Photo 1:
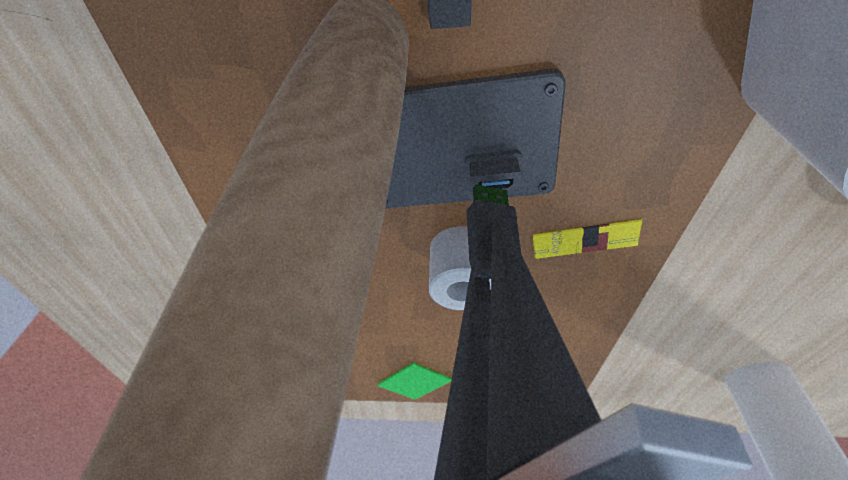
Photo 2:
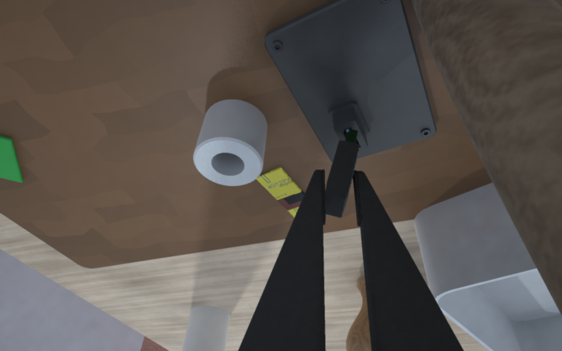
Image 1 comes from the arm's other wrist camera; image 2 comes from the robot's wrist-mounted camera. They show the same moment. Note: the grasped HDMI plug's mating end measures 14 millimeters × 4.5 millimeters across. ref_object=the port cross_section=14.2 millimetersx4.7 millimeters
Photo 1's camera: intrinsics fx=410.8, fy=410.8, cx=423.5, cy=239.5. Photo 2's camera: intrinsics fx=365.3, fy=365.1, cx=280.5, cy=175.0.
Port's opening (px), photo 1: [495, 184]
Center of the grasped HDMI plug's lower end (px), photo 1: [489, 189]
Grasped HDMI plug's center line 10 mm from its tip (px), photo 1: [490, 210]
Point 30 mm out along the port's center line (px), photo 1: [503, 236]
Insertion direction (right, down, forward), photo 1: [0.03, -0.72, 0.70]
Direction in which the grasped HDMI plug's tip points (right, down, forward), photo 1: [0.00, -0.88, 0.47]
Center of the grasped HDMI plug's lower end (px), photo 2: [351, 139]
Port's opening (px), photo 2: [351, 138]
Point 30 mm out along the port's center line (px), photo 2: [356, 186]
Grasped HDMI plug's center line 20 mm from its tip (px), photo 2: [342, 172]
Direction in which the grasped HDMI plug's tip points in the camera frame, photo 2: [0.30, -0.78, 0.55]
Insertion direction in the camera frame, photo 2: [0.05, -0.74, 0.67]
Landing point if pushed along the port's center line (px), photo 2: [350, 133]
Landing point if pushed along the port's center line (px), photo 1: [488, 184]

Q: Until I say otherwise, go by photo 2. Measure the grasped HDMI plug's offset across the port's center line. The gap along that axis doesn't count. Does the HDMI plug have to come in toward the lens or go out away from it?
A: out

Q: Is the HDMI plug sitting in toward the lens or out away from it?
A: in

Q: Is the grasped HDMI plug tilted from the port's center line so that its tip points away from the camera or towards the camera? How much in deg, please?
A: 4° towards

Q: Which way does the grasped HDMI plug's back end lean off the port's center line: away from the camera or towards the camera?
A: Away

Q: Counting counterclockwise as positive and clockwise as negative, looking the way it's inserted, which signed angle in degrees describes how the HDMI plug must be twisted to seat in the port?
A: 26°

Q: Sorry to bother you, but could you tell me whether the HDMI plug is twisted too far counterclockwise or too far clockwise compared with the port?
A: Clockwise

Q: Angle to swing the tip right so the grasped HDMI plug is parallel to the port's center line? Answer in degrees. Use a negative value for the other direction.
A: -16

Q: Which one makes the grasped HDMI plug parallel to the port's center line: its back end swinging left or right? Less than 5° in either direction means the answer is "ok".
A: Right

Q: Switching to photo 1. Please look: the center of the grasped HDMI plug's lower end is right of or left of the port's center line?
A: Left

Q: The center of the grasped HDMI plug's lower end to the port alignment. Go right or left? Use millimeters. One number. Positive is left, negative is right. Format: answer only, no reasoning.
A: -3.0
